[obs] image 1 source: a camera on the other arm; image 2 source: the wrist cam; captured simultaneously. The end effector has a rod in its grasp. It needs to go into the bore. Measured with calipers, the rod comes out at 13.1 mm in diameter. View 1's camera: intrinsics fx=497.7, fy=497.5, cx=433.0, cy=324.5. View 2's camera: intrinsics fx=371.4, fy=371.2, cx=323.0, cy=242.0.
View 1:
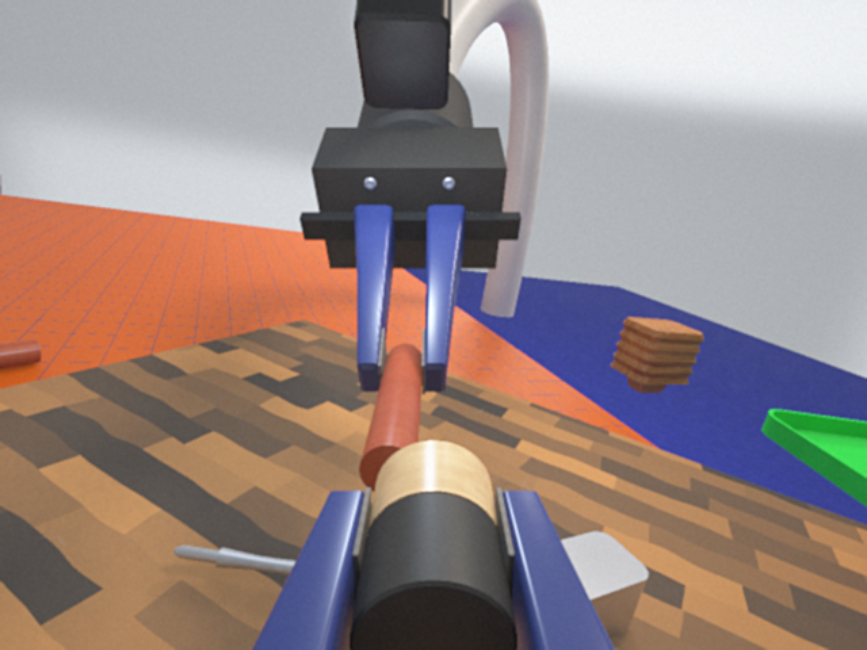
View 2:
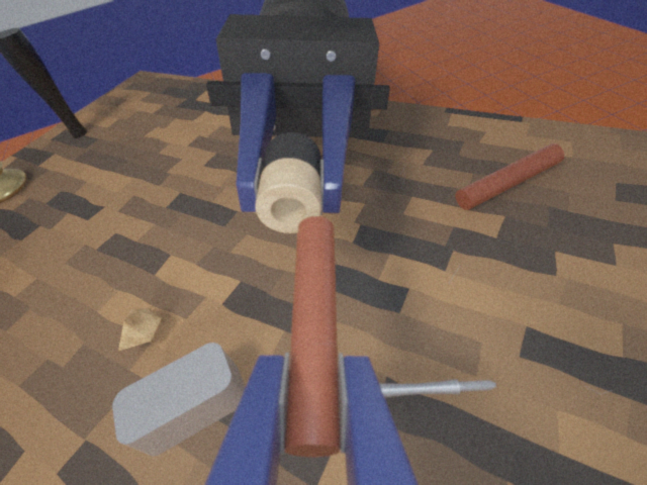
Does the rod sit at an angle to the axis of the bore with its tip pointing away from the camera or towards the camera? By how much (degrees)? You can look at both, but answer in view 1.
3° towards
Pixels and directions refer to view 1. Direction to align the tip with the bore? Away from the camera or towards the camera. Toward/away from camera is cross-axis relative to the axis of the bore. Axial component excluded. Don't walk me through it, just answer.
Towards
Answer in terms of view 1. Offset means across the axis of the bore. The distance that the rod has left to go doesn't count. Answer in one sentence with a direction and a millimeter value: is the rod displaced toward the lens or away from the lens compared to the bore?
It is displaced 1.9 mm away from the lens.
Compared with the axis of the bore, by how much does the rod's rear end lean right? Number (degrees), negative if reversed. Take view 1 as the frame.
0
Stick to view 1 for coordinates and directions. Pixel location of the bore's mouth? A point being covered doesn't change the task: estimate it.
(433, 489)
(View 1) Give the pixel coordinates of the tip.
(387, 470)
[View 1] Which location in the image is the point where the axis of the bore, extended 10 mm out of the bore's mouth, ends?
(433, 461)
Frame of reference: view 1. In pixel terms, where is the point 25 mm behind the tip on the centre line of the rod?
(395, 419)
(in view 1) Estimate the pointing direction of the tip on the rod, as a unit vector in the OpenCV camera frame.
[0.00, 0.28, -0.96]
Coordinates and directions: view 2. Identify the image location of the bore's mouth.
(288, 210)
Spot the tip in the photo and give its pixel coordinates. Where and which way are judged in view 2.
(315, 228)
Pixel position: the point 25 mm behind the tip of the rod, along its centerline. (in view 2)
(315, 286)
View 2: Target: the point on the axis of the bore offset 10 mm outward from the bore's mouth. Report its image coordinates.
(286, 229)
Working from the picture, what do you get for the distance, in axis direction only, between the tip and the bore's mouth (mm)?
8.2
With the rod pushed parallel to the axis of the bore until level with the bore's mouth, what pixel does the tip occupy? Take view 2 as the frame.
(316, 213)
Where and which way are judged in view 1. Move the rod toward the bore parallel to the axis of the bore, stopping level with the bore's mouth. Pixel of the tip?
(384, 494)
